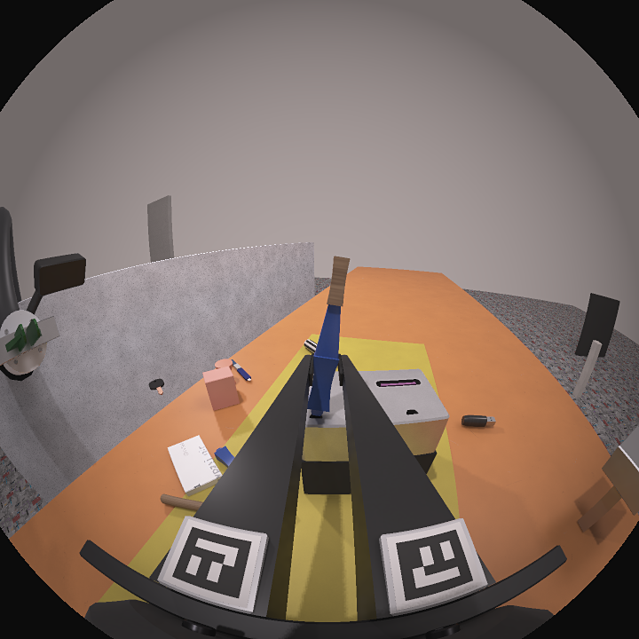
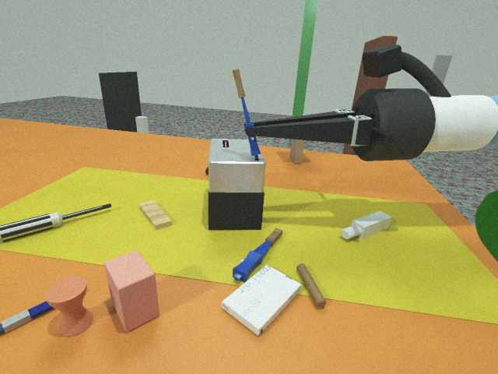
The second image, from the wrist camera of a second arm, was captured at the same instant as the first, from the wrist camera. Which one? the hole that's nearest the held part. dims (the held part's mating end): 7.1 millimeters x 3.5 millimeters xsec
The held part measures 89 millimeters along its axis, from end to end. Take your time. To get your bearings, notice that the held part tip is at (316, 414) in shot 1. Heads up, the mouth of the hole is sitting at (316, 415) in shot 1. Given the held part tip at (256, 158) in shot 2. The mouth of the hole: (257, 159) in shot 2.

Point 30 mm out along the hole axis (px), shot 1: (315, 372)
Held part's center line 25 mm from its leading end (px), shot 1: (323, 374)
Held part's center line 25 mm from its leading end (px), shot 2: (251, 135)
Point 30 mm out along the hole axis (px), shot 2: (258, 131)
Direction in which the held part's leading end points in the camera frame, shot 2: [0.24, 0.93, 0.28]
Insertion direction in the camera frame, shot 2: [-0.05, 0.91, 0.41]
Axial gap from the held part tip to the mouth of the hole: 0.6 mm
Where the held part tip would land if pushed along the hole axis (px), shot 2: (256, 159)
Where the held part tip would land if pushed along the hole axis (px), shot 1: (316, 415)

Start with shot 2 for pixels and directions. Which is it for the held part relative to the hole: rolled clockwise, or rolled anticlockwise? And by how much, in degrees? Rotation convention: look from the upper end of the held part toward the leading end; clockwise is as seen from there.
Hard to tell from this view: probably between 20° clockwise and 9° anticlockwise. A closer look or another angle would help.

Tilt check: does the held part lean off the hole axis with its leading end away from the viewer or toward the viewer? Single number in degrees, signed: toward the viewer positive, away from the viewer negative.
7

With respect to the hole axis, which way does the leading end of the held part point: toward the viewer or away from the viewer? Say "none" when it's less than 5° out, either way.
Toward
